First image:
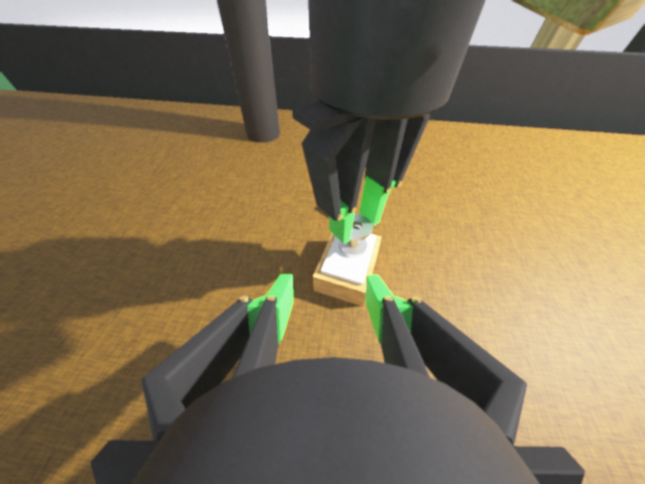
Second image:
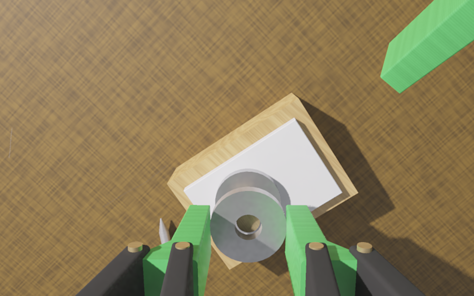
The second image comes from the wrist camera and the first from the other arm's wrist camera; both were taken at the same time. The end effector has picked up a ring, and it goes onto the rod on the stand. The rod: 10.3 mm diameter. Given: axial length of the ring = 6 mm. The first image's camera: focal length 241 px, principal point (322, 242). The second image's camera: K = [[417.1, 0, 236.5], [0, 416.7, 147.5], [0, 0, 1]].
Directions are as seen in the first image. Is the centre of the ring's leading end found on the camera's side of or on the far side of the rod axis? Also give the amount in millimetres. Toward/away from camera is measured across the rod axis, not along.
Camera's side, 0.2 mm

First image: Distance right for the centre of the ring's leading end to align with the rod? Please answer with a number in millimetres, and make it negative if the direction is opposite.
-0.2

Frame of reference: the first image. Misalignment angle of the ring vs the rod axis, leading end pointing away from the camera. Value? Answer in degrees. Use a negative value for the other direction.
0
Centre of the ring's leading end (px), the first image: (356, 229)
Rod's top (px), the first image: (355, 229)
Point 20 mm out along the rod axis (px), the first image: (358, 215)
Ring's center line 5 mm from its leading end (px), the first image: (356, 225)
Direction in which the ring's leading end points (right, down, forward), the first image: [-0.01, 0.64, 0.77]
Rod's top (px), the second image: (248, 221)
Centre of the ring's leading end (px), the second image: (248, 222)
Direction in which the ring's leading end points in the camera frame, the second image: [0.02, -0.22, 0.98]
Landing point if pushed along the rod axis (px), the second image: (248, 220)
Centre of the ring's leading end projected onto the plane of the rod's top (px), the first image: (356, 229)
